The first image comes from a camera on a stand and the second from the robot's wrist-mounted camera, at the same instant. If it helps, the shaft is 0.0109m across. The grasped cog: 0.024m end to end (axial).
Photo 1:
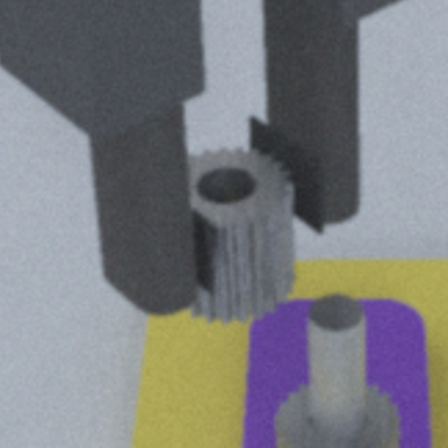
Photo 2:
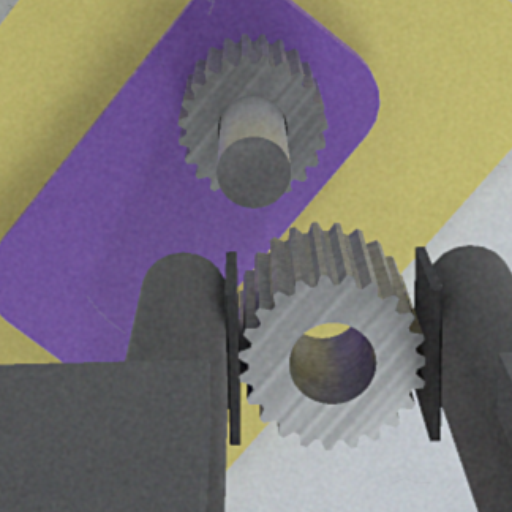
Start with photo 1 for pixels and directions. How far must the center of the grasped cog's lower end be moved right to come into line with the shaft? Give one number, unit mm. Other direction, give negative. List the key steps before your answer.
Leading end at (231, 281), shaft at (336, 312)
Gap along the axis ≈ 0.2 mm
Pushed straight on, it lands at (231, 282)
Its miss has a component of 103.6 px left
Scale that way ≈ 5.18 px/mm
Offset = 103.6 / 5.18 = 20.0 mm
Final answer: 20.0

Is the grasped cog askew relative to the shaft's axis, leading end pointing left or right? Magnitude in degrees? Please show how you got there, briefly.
Leading end at (231, 281)
20 mm back along its center line: (226, 201)
If it were straight, that would be at (226, 201)
The difference has a component of 0.0 px right
At about 5.3 px/mm, that's 0.0 / 5.3 = 0.0 mm
Its tail end leans asin(0.0 / 20) = 0° that way
Final answer: 0°

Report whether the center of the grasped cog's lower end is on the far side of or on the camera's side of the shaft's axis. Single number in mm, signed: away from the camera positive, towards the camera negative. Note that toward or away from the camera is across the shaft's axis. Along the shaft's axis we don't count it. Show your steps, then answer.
Photo 1: leading end at (231, 281), shaft at (336, 312)
Photo 2: leading end at (322, 301), shaft at (253, 172)
Let g be the gap along the axis, d the offset away from photo 1's camera, and s the offset to the right in photo 1
s ≈ -20.0 mm
In photo 1 it looks 6.3 mm out along the axis: 0.75 g + 0.66 d + 0.02 s = 6.3
In photo 2 it looks 9.7 mm across the axis (right is positive): -0.61 d - 0.79 s = 9.7
Solving: g = 0.1 mm, d = 10.0 mm
Final answer: 10.0
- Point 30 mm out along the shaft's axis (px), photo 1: (334, 188)
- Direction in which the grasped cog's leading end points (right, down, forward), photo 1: [-0.01, 0.83, 0.56]
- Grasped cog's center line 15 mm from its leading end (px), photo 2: (328, 339)
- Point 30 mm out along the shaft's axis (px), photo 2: (255, 234)
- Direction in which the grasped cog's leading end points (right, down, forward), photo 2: [0.03, -0.25, 0.97]
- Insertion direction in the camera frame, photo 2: [0.03, -0.25, 0.97]
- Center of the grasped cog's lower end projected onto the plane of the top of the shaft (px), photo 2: (322, 301)
